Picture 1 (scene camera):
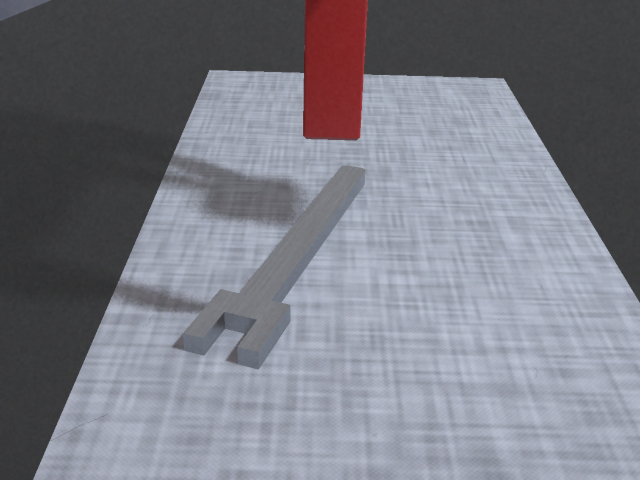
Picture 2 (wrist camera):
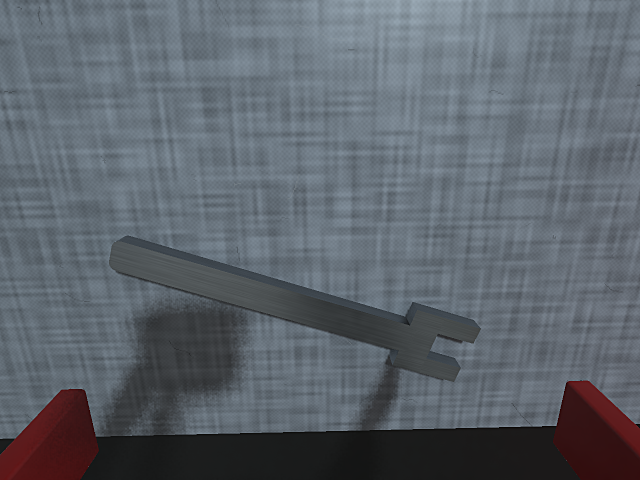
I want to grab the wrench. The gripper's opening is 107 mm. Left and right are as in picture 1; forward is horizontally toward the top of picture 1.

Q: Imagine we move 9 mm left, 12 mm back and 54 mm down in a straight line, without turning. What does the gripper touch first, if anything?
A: Nothing
